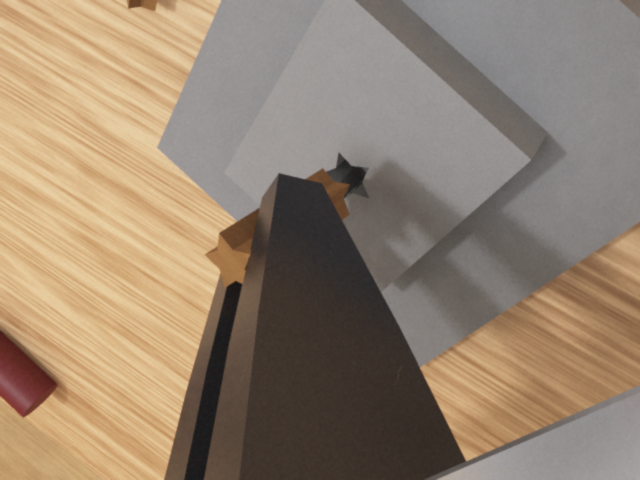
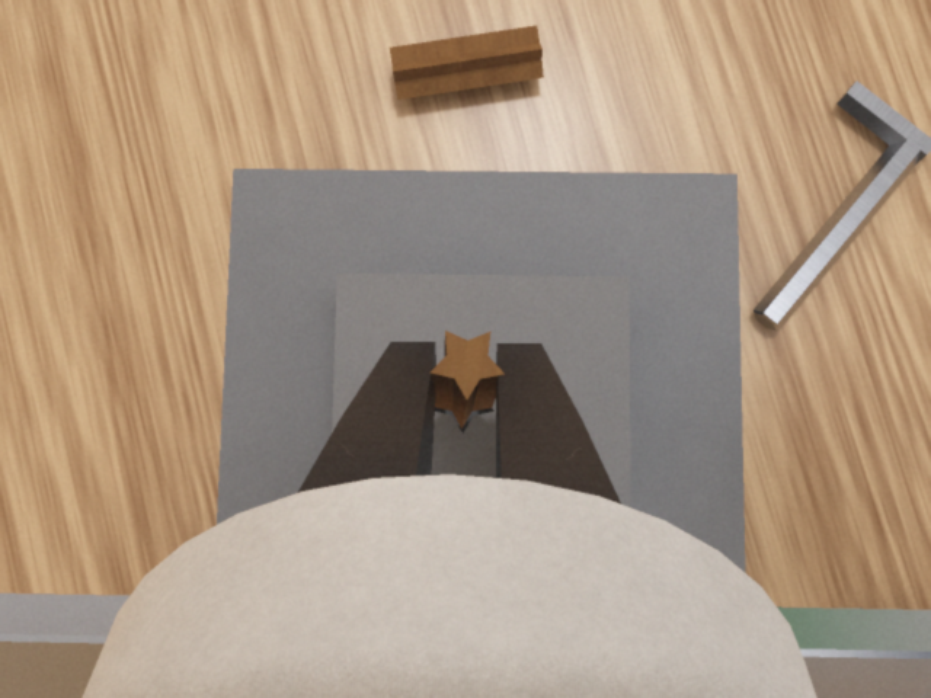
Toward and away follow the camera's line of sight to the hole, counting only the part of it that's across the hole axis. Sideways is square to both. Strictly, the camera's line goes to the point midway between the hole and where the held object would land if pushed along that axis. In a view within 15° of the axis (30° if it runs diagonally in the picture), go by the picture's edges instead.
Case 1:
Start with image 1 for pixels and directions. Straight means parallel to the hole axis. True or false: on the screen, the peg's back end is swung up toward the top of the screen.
True

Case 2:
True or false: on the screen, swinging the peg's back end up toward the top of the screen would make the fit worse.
True
